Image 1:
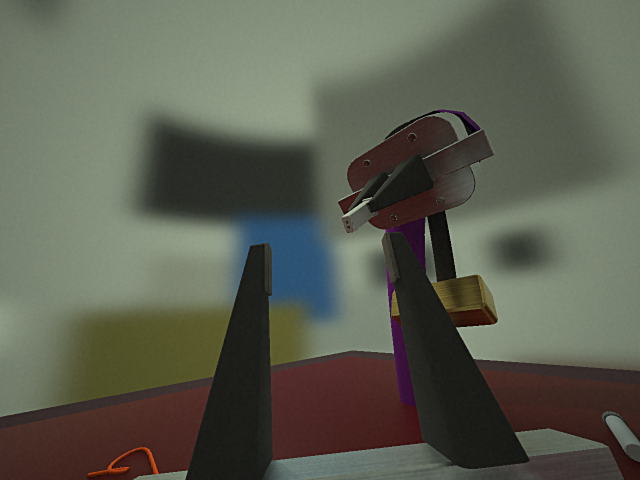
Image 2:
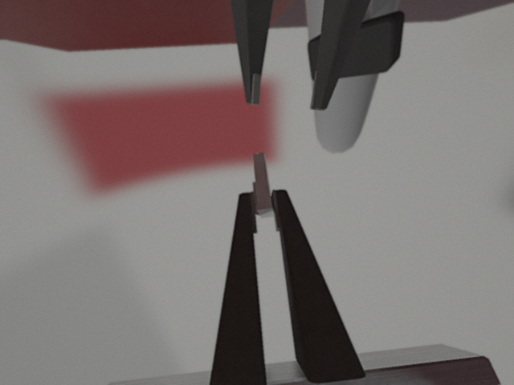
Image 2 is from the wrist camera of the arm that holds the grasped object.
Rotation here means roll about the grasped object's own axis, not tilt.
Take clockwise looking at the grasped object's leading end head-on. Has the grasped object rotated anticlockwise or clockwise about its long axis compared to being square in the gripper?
Clockwise

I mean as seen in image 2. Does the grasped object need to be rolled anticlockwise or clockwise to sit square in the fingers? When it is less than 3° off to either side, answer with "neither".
Clockwise
